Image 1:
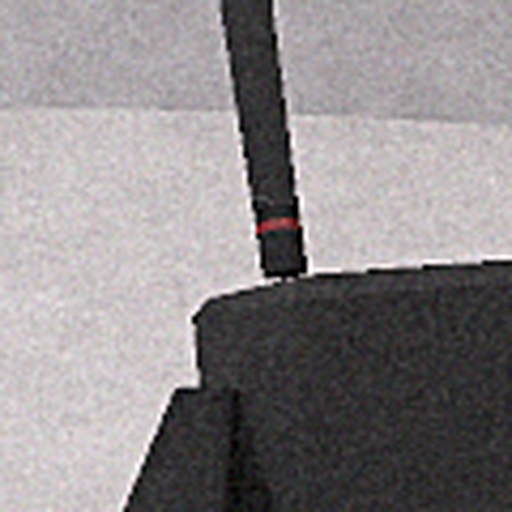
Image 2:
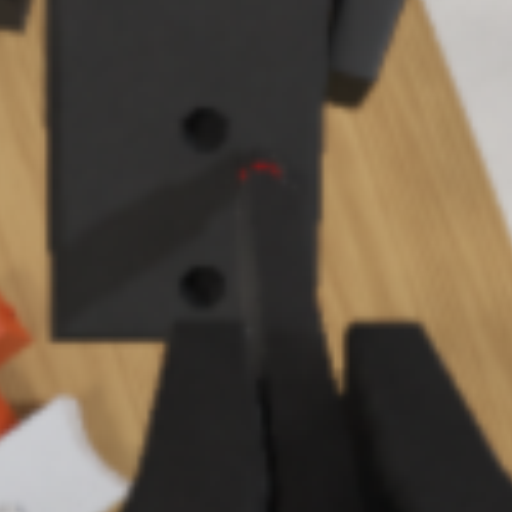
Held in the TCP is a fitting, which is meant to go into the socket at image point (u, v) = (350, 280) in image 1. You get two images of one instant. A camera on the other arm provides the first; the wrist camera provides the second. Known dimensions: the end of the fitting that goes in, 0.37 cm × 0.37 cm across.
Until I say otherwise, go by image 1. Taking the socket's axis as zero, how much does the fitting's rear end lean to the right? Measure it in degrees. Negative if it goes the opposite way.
-3
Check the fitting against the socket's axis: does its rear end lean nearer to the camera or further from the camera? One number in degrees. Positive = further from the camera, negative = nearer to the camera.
10
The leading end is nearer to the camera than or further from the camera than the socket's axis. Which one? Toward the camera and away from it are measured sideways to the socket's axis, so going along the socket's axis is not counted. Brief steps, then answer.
Image 1: leading end at (285, 274), socket at (350, 280)
Image 2: leading end at (259, 166), socket at (204, 130)
Let g be the gap along the axis, d the offset away from image 1's camera, and s the offset to the right in image 1
s ≈ -5.1 mm
In image 1 it looks 1.0 mm out along the axis: 1.0 g - 0.02 d = 1.0
In image 2 it looks 3.4 mm out along the axis: 0.25 g + 0.92 d - 0.3 s = 3.4
Solving: g = 1.0 mm, d = 1.8 mm
Answer: further
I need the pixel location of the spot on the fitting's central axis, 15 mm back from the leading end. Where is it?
(260, 100)
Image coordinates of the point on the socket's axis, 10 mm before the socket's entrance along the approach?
(338, 155)
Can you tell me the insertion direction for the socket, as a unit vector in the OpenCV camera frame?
[0.09, 0.99, 0.14]
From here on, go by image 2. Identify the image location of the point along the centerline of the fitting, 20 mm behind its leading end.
(275, 287)
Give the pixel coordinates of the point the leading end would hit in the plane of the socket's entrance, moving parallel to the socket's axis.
(258, 163)
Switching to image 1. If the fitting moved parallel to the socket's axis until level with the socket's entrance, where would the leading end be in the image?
(286, 286)
